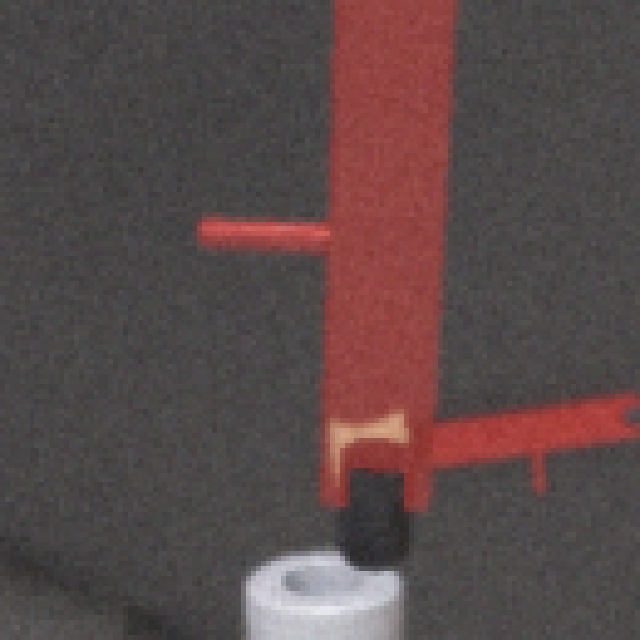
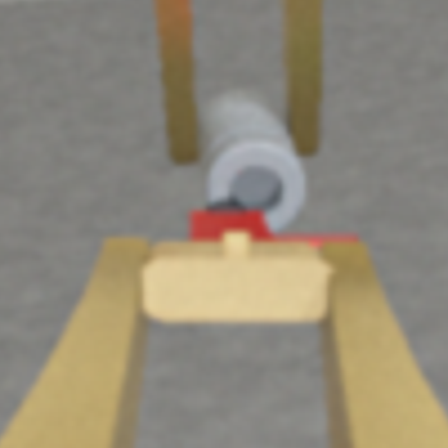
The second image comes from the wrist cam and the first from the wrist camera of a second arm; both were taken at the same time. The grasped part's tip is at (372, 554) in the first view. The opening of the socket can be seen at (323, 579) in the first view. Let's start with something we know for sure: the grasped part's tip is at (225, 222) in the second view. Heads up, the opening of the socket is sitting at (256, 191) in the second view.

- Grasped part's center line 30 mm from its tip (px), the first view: (389, 144)
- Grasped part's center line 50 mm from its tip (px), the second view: (235, 275)
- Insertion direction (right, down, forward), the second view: [-0.08, -0.16, 0.98]
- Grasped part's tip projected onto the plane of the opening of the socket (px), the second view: (225, 220)
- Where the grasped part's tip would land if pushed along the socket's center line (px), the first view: (372, 563)
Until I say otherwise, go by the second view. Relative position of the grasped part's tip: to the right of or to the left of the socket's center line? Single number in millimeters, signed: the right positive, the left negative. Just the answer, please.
-3.8
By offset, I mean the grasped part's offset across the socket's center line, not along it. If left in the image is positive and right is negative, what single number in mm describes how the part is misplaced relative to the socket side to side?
+3.8 mm
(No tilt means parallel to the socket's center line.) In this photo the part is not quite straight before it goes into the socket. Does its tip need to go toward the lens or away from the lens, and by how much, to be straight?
Toward the lens, 13°
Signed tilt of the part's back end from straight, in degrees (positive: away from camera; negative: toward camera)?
-13°
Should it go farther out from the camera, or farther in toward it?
Farther in toward the camera, 2.2 mm.
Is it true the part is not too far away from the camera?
No
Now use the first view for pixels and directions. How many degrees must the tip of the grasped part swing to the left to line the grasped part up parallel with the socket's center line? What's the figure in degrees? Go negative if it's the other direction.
-2
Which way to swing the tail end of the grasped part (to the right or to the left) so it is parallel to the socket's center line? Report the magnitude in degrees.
Left, 2°
